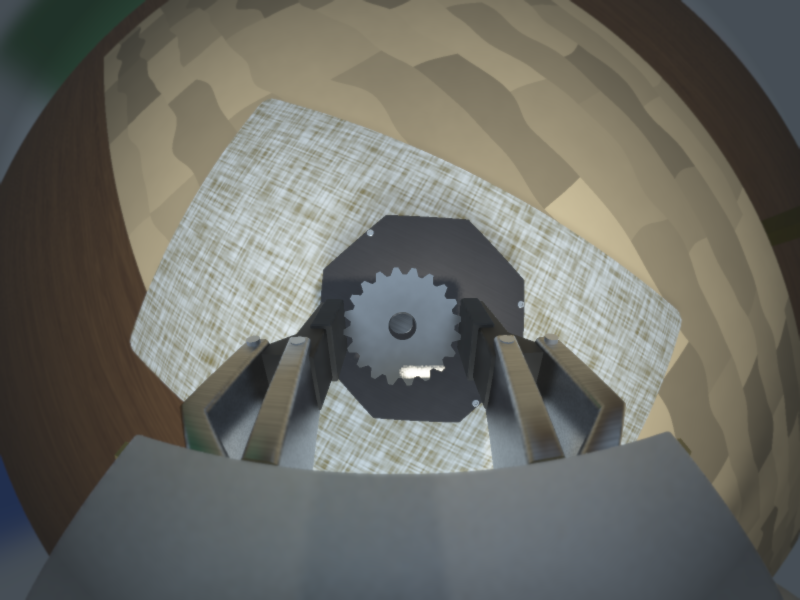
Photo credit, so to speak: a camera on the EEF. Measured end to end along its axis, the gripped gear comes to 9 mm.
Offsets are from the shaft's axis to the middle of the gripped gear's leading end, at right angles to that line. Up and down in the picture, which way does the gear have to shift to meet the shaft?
Up
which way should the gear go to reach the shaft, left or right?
left
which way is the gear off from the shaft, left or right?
right
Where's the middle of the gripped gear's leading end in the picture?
(402, 326)
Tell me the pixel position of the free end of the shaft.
(400, 321)
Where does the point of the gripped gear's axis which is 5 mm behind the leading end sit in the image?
(402, 326)
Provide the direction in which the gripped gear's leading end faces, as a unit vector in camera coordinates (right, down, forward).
[0.01, 0.13, 0.99]
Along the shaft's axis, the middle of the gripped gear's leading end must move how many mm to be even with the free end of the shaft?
Unclear from nearly end-on: roughly 2 to 17 mm. A side view would help.
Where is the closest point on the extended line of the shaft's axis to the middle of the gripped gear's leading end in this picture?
(399, 320)
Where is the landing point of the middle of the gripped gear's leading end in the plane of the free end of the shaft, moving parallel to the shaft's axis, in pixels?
(403, 327)
